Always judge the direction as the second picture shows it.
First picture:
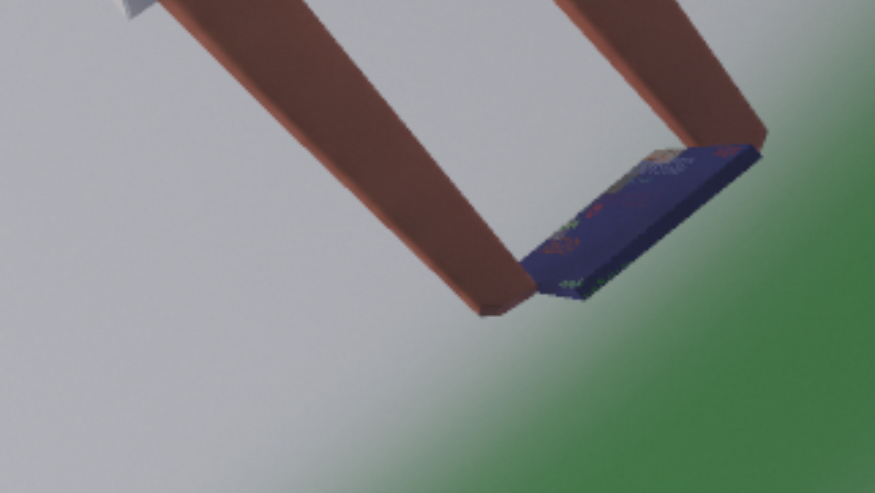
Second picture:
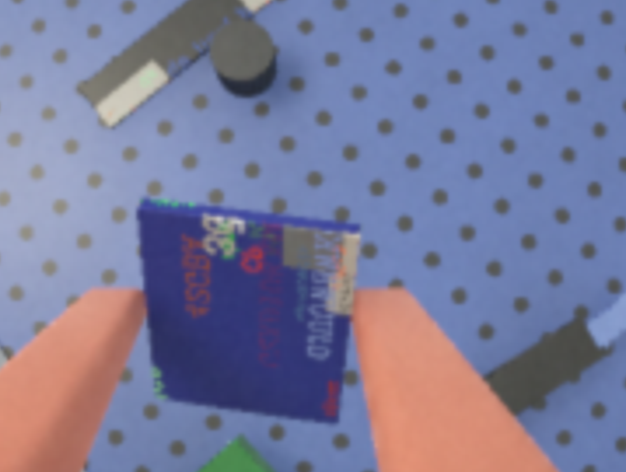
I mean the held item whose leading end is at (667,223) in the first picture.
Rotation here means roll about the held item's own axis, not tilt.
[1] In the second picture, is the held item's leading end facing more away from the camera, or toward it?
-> away
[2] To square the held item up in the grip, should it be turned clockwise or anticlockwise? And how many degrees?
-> 8.8° anticlockwise
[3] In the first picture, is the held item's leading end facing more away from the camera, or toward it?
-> toward
